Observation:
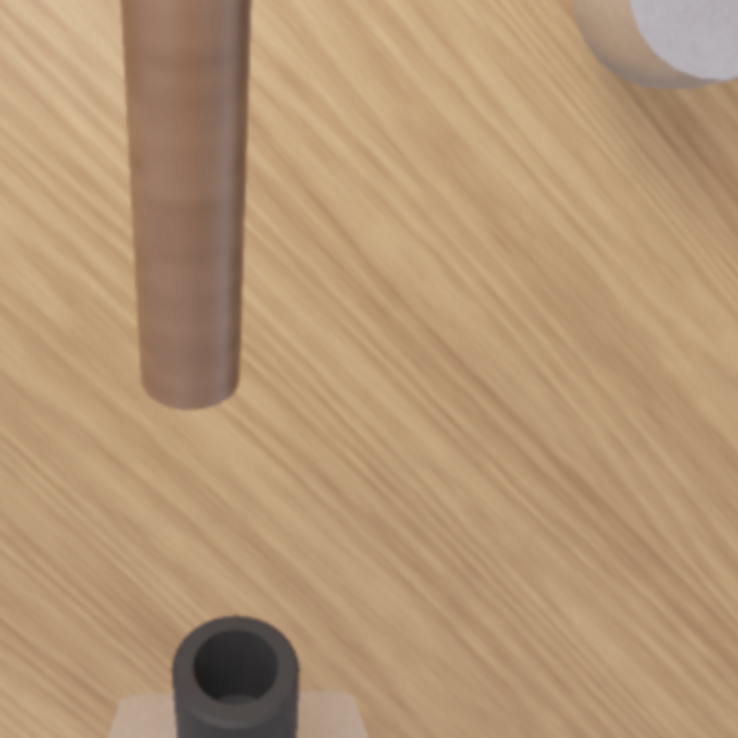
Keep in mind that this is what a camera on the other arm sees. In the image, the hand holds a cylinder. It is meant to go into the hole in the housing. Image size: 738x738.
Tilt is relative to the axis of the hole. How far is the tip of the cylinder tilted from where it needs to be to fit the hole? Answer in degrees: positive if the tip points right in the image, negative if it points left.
-2°
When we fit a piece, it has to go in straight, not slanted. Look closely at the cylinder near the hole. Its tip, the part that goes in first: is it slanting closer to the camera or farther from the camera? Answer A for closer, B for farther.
B
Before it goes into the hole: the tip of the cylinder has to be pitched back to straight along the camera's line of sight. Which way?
Toward the lens
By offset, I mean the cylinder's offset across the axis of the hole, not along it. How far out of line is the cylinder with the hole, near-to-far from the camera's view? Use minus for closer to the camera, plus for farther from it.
+2.5 mm
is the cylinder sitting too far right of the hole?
no
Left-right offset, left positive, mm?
2.6 mm
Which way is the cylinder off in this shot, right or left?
It's off to the left.
